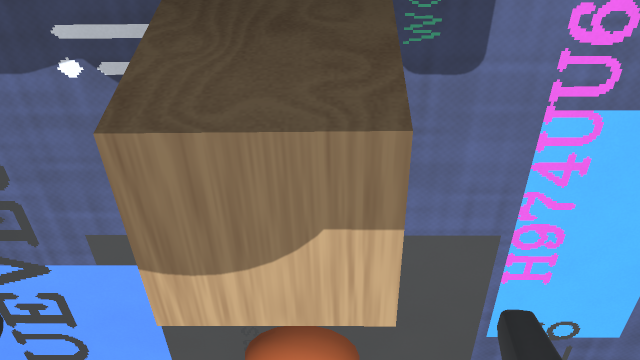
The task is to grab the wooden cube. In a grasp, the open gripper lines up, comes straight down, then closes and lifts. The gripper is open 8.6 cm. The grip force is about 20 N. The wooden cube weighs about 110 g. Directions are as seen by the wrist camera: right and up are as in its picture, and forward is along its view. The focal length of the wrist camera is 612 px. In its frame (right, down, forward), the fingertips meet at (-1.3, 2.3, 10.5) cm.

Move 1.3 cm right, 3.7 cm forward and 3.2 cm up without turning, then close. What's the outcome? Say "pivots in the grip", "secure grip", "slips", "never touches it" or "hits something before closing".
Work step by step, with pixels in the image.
Open fingertips: (137, 144) and (506, 146)
Their height above the table: 3.0 cm
Way in: clear.
The fingers overlap it by 2.7 cm from their tips.
Width at the pads: 5.6 cm
Once gripped, the pads press on it head-on.
Weight: about 110 g
Center of mass: (275, 157), 0.5 cm horizontally from the middle of where it's gripped
The pads can hold that.
Answer: secure grip

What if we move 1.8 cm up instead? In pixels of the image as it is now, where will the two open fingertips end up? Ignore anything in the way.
(0, 211) and (498, 215)

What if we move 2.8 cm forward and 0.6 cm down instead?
(67, 311) and (460, 316)

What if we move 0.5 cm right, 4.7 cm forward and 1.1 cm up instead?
(116, 227) and (463, 230)

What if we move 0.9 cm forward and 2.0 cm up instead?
(26, 197) and (483, 201)

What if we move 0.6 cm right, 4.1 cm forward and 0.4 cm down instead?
(114, 293) and (474, 297)

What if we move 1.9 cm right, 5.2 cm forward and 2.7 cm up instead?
(180, 165) and (516, 167)

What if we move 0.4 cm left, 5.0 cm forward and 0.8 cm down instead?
(88, 300) and (425, 304)
